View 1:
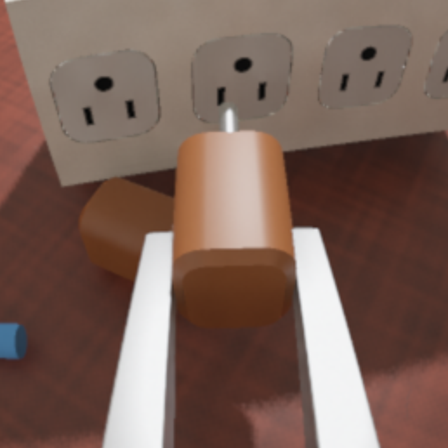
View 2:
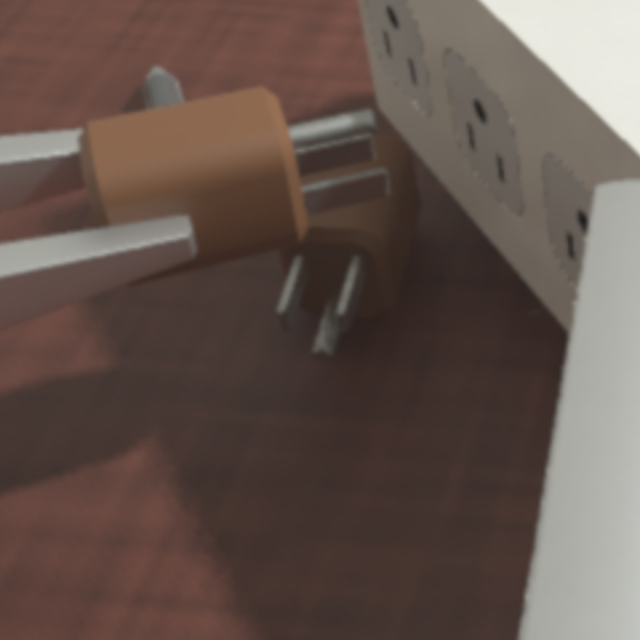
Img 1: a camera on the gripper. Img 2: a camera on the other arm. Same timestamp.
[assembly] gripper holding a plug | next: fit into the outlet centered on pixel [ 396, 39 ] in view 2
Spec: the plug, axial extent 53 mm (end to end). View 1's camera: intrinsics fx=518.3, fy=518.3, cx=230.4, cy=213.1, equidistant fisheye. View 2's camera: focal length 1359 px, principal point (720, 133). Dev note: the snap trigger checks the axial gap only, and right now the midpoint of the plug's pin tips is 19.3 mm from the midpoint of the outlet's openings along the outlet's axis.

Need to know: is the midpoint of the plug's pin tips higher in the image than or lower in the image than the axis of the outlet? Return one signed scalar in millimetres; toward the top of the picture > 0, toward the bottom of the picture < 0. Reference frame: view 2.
-19.1
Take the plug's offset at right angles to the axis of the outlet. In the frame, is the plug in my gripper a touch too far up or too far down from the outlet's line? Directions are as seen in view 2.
down
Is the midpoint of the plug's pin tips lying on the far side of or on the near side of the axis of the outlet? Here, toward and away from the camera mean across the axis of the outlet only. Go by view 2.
near side
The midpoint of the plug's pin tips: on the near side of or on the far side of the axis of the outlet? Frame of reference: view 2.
near side
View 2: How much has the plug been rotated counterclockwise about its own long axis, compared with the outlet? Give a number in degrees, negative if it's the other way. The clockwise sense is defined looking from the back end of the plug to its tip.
1
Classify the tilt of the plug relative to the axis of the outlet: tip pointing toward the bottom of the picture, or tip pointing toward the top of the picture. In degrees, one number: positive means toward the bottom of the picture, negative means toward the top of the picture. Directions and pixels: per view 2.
9
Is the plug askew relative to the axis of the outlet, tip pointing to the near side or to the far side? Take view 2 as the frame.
near side
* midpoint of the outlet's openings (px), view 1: (107, 99)
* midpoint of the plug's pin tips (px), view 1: (228, 125)
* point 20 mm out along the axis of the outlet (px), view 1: (111, 147)
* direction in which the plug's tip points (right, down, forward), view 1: [-0.03, -0.77, 0.64]
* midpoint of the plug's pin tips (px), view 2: (377, 143)
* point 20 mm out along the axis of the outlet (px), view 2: (312, 70)
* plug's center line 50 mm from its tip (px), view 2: (114, 203)
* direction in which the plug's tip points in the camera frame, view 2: [0.91, -0.22, 0.36]
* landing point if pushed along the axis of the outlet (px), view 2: (463, 108)
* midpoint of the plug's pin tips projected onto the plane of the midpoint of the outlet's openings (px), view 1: (214, 81)
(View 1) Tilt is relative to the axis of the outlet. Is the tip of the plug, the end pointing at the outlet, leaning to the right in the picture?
Yes
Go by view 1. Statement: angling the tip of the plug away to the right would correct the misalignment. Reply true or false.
false
